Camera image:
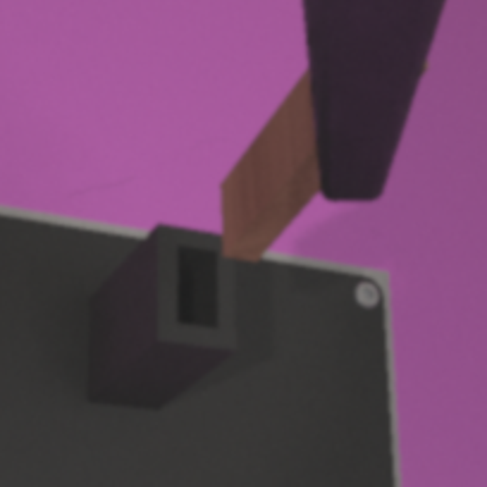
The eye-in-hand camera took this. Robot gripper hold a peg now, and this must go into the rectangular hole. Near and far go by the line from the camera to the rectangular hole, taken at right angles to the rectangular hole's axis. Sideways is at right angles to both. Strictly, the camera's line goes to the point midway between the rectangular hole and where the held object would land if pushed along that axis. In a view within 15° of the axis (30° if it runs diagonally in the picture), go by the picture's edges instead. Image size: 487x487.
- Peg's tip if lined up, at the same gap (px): [263, 226]
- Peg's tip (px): [238, 222]
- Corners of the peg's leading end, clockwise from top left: [220, 184], [253, 190], [257, 261], [223, 256]
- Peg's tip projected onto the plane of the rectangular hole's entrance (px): [175, 283]
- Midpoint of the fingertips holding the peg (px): [347, 109]
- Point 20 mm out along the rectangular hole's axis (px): [243, 244]
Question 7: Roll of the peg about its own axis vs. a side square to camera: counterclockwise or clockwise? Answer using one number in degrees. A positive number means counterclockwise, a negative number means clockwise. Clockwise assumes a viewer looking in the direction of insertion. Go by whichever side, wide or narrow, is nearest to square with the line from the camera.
36
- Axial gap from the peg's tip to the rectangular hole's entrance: 27.8 mm
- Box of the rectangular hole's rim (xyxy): [178, 244, 218, 327]
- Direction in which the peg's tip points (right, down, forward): [-0.40, 0.40, 0.82]
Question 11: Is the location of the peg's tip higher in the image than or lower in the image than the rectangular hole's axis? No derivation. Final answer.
Higher
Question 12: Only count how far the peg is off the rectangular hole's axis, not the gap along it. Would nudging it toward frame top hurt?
Yes
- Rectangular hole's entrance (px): [198, 286]
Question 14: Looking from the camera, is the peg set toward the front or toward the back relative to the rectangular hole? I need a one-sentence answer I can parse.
It is set toward the front.
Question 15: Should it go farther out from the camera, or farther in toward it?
Farther out from the camera, 3.1 mm.
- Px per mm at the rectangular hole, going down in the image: 5.5
